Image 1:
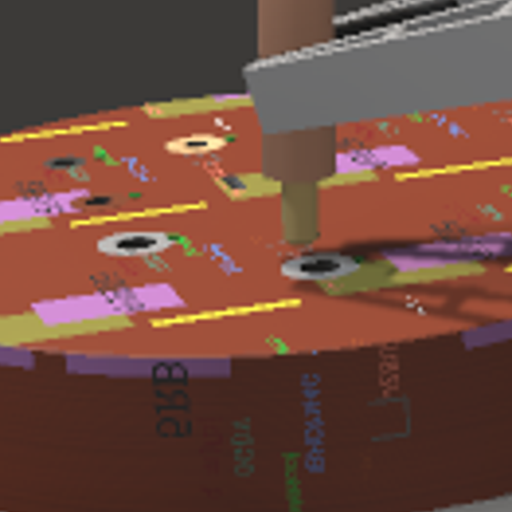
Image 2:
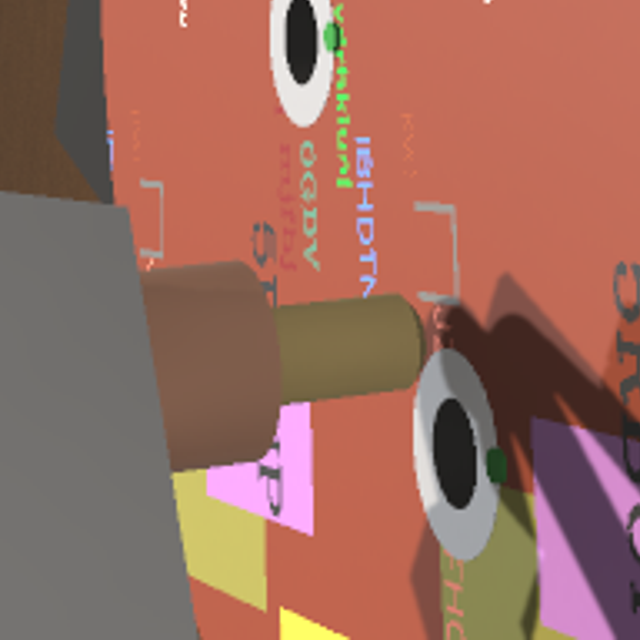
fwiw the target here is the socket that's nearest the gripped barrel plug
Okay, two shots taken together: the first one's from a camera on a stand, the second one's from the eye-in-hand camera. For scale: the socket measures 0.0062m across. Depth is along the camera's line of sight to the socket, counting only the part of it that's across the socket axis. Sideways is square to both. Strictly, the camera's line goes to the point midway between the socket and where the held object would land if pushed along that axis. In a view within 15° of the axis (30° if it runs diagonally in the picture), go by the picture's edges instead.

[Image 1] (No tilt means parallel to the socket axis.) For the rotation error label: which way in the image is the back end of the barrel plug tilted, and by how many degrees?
Right, 2°
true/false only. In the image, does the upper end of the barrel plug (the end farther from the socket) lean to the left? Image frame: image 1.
false
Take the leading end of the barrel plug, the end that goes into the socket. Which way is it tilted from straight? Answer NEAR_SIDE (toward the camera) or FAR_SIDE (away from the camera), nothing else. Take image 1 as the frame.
FAR_SIDE
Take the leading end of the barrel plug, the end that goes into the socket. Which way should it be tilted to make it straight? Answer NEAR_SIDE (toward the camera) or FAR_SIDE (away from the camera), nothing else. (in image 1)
NEAR_SIDE
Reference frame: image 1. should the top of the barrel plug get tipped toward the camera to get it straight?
no
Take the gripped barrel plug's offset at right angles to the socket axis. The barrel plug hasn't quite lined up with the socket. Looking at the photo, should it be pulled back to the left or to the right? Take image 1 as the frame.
It should be pulled back to the right.
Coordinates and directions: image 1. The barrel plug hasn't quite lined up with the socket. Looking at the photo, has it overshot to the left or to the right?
It has overshot to the left.
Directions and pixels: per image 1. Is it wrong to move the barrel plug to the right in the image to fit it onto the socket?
No
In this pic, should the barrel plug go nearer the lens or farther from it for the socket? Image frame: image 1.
Nearer
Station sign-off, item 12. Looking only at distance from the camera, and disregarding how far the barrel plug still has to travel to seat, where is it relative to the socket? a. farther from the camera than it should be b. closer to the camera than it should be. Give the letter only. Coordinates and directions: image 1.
a
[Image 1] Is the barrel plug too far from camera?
Yes
